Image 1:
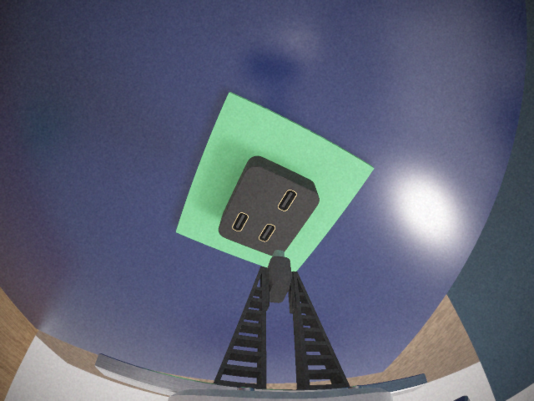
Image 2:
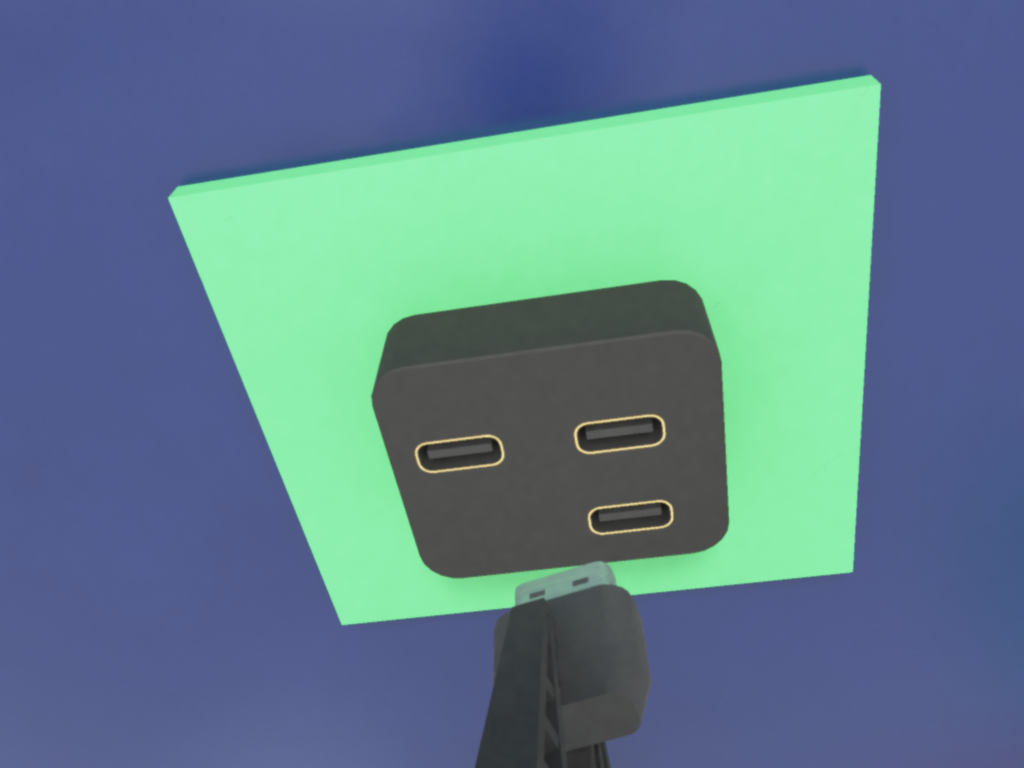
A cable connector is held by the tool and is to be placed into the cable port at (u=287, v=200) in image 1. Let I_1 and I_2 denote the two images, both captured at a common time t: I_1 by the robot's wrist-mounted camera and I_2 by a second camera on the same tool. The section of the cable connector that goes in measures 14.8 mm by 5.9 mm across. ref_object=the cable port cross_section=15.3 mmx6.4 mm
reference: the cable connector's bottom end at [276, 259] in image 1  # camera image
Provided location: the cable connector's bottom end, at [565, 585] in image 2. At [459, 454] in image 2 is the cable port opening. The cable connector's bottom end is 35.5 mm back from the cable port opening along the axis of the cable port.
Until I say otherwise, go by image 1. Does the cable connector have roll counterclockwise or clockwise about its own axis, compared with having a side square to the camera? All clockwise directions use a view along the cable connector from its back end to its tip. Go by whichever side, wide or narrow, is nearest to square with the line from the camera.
Clockwise
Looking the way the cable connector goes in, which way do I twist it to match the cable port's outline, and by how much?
Clockwise, 13°
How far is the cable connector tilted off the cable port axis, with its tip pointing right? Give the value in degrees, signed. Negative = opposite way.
-1
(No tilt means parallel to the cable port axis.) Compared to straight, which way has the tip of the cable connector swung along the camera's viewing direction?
Toward the camera
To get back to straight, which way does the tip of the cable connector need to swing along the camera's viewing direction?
Away from the camera
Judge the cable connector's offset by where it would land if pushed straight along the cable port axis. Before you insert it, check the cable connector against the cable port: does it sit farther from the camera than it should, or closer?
Farther
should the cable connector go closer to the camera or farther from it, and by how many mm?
closer to the camera, 16.4 mm
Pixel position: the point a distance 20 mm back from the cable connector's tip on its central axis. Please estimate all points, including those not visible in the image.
[277, 287]
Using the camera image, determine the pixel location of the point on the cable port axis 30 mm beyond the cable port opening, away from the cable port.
[290, 229]
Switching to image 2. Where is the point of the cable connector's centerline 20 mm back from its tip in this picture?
[572, 699]
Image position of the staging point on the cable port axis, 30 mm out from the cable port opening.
[447, 576]
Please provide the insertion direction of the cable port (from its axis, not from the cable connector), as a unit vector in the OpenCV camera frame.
[0.02, -0.56, 0.83]
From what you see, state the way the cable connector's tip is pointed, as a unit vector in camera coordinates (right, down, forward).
[0.00, -0.53, 0.85]
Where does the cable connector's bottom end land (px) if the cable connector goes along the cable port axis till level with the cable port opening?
[558, 436]
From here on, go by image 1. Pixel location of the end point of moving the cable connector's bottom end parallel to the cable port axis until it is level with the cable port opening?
[275, 222]
